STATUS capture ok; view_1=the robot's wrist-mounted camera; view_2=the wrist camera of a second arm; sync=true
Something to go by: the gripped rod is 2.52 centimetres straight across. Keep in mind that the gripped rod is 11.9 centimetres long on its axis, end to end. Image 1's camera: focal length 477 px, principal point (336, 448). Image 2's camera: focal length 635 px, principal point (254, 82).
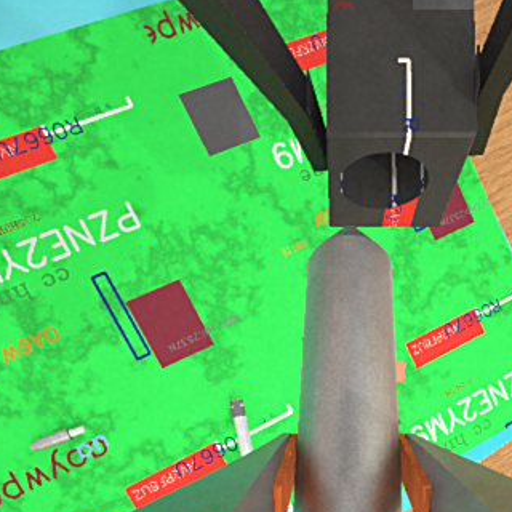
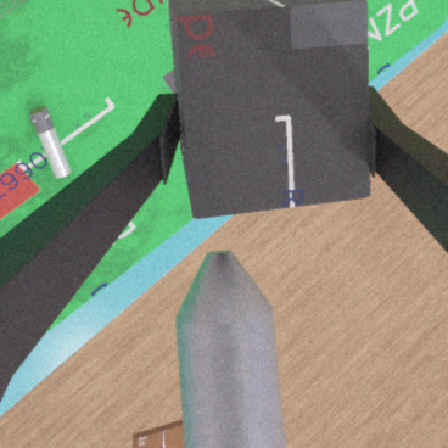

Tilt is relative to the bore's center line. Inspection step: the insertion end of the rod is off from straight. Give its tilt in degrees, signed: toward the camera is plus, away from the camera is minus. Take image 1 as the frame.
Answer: -21°

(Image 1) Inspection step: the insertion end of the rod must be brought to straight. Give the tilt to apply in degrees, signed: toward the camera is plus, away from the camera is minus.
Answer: 21°

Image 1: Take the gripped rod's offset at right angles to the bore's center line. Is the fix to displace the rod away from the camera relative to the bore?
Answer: Yes

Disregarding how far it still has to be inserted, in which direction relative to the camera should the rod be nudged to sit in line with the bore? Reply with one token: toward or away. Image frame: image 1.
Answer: away

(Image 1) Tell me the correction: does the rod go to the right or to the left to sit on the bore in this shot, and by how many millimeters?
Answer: To the right, 10.8 millimeters
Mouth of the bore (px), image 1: (383, 183)
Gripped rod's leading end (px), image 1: (349, 234)
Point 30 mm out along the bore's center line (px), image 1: (384, 274)
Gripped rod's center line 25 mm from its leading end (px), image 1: (349, 295)
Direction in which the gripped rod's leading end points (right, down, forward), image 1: [0.02, -0.90, 0.43]
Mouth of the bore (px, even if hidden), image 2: (255, 178)
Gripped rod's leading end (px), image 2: (219, 252)
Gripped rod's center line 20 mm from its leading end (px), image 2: (225, 332)
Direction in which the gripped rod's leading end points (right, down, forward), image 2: [-0.09, -0.99, 0.14]
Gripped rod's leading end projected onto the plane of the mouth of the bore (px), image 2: (214, 186)
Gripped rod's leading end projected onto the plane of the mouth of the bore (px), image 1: (349, 178)

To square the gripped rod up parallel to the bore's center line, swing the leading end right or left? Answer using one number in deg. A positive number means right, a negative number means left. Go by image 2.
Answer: +1
